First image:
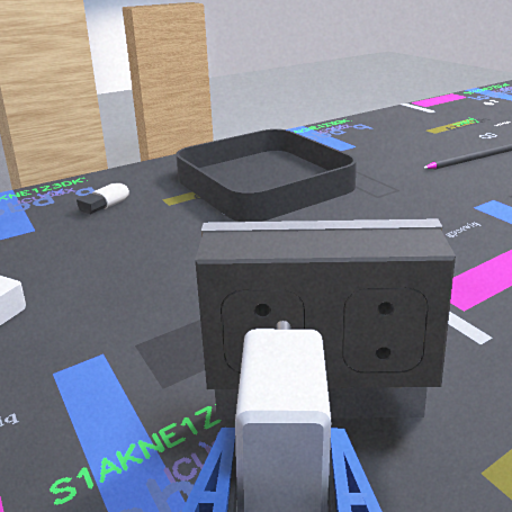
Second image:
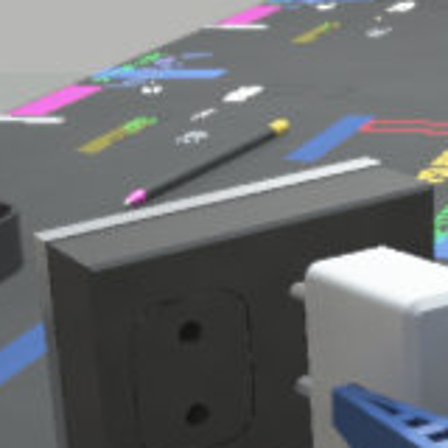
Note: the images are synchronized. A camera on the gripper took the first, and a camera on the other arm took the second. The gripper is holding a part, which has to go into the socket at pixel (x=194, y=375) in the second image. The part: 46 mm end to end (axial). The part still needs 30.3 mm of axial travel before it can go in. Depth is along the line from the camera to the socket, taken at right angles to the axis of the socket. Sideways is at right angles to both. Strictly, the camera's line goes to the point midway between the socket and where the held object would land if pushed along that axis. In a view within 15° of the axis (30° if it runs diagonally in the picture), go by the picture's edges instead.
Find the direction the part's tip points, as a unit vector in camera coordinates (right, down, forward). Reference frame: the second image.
[-0.38, -0.16, 0.91]
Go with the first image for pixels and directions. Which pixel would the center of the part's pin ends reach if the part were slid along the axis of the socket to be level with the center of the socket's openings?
(283, 294)
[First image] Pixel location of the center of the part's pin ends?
(282, 354)
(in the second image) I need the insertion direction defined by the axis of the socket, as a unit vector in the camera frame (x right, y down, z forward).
[-0.38, -0.21, 0.90]
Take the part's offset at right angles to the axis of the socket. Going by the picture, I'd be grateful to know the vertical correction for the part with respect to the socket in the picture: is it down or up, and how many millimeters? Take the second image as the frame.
Down, 17.1 mm
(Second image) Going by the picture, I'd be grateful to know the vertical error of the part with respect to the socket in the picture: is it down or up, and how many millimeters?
Up, 17.1 mm
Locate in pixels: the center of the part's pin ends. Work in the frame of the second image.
(300, 340)
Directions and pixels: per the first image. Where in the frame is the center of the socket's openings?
(263, 333)
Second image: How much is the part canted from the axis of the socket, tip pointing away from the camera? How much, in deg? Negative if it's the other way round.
1
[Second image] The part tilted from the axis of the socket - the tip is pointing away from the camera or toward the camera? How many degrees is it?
Away, 1°
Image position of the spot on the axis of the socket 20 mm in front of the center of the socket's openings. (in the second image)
(244, 408)
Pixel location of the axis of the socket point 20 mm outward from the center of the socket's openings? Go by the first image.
(261, 374)
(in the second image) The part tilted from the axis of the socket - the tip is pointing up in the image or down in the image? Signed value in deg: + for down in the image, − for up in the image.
2
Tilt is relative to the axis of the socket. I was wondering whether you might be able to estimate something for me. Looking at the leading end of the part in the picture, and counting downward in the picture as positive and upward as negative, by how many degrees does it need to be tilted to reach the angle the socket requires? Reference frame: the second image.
-2°
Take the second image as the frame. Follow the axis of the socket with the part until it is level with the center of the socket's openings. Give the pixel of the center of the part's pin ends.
(218, 296)
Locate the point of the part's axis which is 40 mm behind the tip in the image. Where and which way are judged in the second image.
(438, 403)
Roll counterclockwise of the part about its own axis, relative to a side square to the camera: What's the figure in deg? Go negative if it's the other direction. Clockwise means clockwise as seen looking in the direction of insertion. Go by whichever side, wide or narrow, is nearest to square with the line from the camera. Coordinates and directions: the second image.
33
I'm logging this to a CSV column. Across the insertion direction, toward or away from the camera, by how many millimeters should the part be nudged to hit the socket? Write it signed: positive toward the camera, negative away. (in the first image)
-16.6
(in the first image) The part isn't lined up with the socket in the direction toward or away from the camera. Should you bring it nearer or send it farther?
Farther
